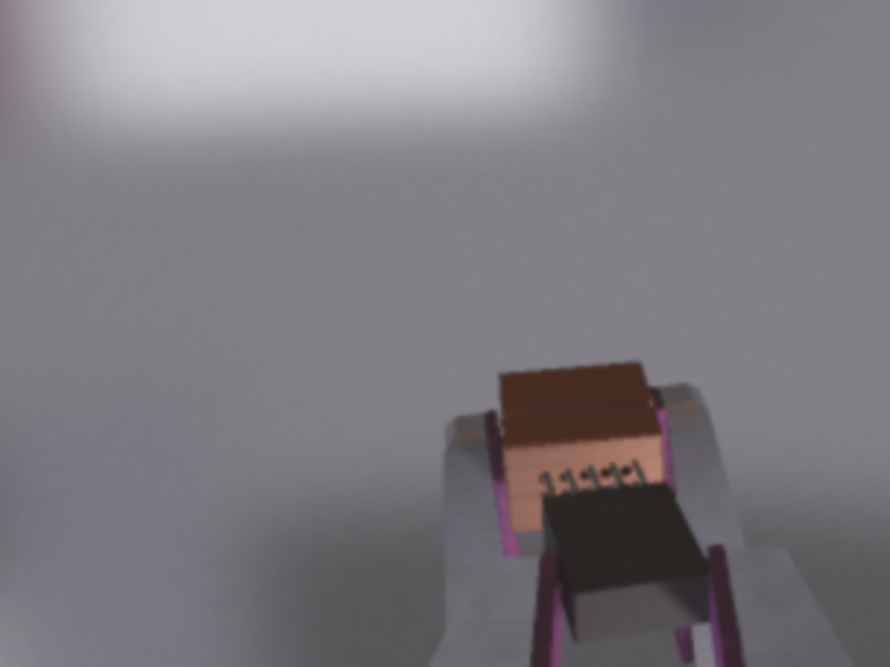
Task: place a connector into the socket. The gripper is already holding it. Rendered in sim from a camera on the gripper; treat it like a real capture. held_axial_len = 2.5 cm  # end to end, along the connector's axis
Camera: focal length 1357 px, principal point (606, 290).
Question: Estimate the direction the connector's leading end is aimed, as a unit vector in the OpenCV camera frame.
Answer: [-0.21, -0.37, 0.90]

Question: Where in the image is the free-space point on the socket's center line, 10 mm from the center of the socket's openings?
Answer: (593, 525)

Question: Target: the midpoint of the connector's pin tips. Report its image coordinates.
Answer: (590, 478)

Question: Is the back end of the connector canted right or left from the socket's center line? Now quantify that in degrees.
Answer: 6 degrees right

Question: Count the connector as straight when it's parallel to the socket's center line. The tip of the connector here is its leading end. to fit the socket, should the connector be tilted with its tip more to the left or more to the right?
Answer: right

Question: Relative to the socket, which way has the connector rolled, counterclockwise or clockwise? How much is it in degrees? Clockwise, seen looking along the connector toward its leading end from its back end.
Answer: 1 degree clockwise

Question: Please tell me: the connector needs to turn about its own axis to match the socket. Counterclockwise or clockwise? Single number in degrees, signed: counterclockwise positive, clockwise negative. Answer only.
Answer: 1

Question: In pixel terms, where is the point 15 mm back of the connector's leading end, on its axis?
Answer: (620, 551)

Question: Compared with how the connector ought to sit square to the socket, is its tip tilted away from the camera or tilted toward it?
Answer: Toward it

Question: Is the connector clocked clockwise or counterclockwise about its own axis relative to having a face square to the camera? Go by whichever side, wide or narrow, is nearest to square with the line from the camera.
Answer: clockwise

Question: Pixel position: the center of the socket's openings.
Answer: (586, 484)

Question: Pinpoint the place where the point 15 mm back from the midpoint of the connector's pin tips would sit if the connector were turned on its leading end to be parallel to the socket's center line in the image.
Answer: (603, 550)

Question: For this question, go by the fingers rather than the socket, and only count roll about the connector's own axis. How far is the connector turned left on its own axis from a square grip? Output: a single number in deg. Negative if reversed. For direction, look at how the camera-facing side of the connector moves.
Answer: -1

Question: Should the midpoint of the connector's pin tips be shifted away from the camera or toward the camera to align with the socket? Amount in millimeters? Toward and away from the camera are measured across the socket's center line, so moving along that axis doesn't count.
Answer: 9.5 mm away

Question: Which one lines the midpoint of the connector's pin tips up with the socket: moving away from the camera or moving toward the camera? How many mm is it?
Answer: 9.5 mm away

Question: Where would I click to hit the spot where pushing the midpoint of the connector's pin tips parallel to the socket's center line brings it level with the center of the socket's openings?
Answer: (579, 416)
